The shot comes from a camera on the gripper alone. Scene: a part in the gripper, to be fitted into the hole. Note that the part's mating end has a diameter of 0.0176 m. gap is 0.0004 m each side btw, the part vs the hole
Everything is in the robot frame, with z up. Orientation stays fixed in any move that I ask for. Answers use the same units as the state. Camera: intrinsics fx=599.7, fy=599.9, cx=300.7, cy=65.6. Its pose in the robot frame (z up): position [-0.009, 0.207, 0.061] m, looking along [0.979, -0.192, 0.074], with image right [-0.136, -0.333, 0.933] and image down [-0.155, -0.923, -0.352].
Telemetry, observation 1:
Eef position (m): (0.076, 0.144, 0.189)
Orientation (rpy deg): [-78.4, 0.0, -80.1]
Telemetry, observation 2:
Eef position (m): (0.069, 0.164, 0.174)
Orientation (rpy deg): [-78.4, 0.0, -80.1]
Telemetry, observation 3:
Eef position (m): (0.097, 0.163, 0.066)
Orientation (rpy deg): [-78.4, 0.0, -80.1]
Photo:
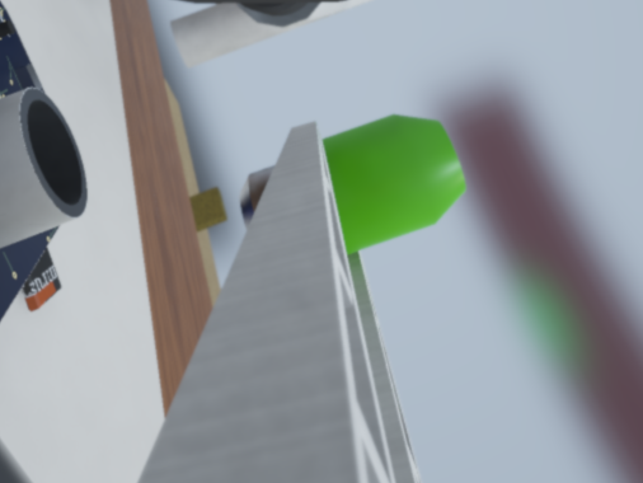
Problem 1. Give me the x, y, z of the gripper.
(0.097, 0.163, 0.066)
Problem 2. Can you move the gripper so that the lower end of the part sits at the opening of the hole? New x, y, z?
(0.093, 0.189, 0.041)
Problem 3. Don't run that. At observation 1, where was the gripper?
(0.076, 0.144, 0.189)
